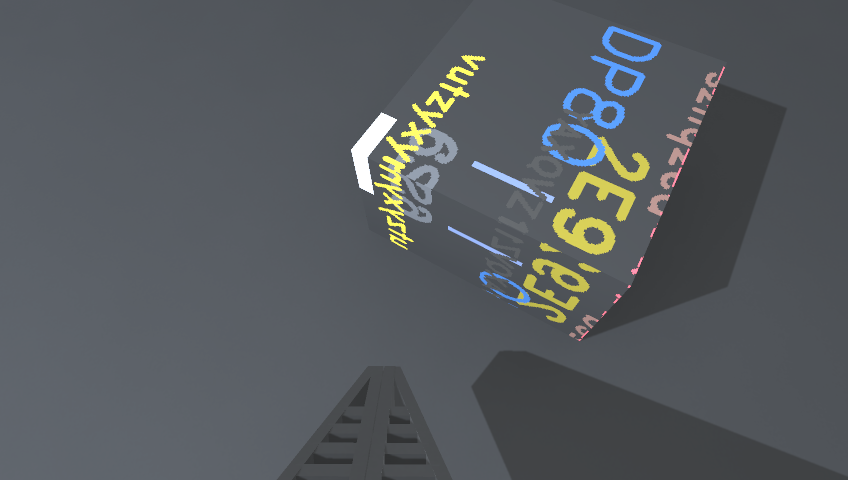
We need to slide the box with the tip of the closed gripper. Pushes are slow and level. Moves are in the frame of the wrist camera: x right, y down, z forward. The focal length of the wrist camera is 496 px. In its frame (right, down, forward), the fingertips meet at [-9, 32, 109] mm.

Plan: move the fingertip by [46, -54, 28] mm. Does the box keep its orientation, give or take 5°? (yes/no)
no

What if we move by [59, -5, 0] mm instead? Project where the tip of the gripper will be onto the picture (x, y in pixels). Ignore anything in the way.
[654, 361]

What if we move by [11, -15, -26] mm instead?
[436, 342]

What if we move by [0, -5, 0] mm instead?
[384, 363]
